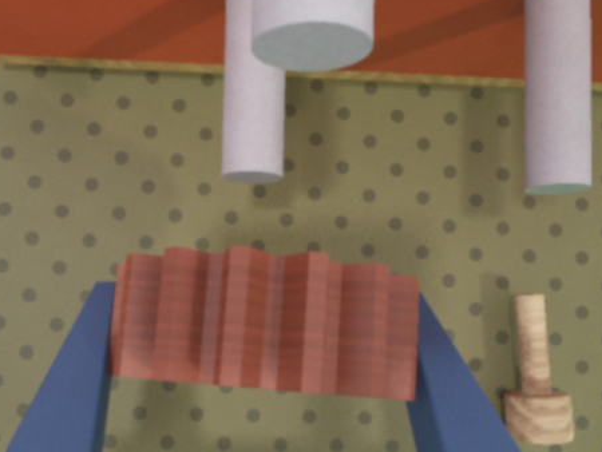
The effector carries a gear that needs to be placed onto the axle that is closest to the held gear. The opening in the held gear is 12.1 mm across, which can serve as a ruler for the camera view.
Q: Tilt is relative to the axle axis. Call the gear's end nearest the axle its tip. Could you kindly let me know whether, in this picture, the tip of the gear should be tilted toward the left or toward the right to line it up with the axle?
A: The tip should be tilted toward the left.
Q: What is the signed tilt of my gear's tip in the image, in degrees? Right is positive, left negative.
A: 3°
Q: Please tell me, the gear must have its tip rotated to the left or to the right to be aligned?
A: To the left.
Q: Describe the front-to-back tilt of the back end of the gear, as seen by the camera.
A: Leaning toward the camera
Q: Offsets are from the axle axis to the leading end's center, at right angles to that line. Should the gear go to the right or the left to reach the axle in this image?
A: The left
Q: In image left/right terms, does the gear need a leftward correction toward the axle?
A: Yes
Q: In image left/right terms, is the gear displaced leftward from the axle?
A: No
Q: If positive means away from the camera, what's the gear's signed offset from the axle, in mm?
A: -6.7 mm
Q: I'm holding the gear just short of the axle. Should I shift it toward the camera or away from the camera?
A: I should shift it away from the camera.
